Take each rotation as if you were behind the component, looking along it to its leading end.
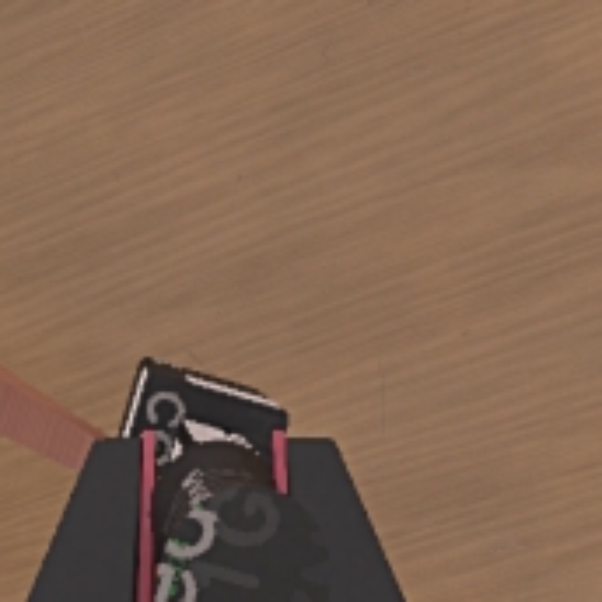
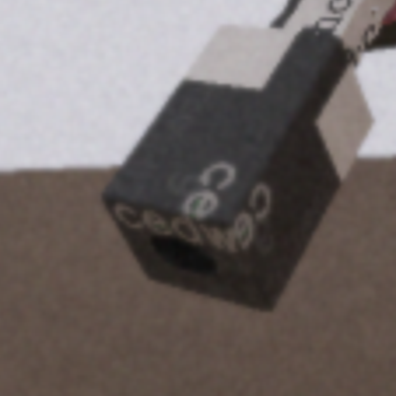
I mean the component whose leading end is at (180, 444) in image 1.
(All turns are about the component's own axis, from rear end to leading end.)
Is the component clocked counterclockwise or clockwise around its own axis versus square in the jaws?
Clockwise
